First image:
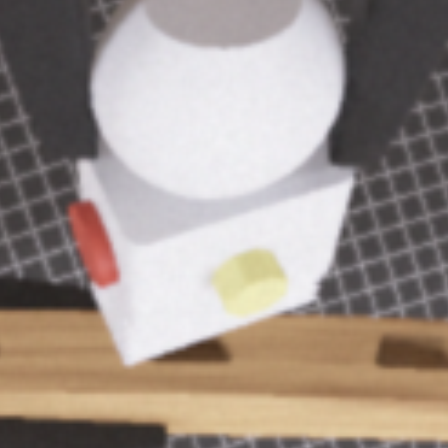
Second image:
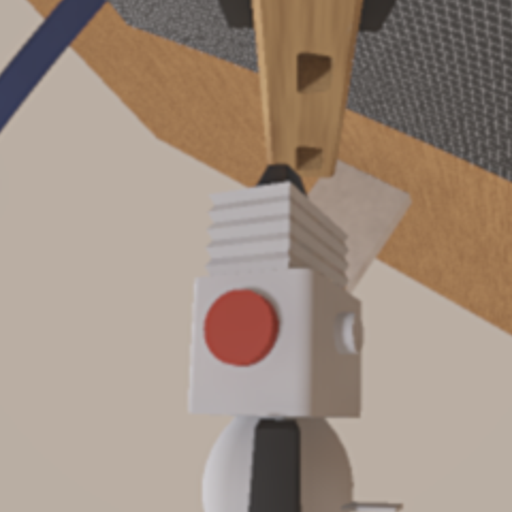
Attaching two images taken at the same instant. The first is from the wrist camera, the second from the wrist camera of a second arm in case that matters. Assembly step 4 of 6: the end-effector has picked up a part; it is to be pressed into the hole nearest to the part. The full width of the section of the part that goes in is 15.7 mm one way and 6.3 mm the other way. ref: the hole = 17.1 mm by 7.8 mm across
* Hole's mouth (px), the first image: x=187, y=344
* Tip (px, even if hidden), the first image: x=201, y=318
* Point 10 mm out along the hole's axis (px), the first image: x=188, y=320
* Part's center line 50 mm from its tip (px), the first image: x=214, y=138
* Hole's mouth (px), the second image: x=314, y=74
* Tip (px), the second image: x=285, y=172
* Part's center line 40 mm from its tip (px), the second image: x=282, y=372
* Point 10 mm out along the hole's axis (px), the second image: x=315, y=114
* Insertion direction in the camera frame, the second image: [0.03, -0.95, 0.30]
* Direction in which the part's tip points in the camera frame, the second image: [0.03, -0.95, 0.30]
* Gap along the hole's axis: 22.2 mm
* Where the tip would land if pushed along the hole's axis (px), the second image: x=286, y=78
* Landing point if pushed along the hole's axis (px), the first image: x=197, y=373
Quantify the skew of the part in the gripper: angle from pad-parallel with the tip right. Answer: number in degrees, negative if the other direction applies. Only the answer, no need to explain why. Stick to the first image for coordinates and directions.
0
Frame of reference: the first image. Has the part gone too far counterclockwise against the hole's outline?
Yes
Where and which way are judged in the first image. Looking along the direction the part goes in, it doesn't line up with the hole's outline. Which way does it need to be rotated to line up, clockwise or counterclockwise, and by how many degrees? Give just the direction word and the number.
clockwise 23
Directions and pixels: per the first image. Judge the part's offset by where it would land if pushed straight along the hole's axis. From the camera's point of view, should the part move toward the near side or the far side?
Toward the far side.
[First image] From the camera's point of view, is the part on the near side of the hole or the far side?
The near side.
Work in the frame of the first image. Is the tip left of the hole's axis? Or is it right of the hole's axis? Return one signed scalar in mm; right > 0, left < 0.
2.2
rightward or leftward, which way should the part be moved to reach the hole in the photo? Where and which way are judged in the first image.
leftward
